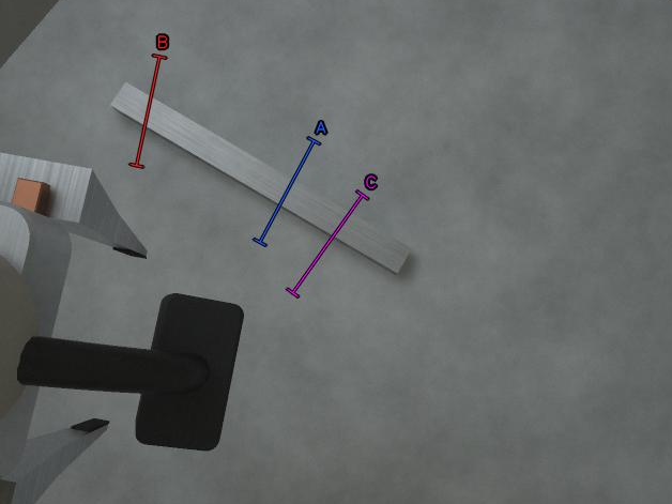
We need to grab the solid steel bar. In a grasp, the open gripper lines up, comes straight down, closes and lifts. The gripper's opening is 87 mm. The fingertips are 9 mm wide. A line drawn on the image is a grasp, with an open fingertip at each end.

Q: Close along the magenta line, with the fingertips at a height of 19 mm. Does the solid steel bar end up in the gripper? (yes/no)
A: no
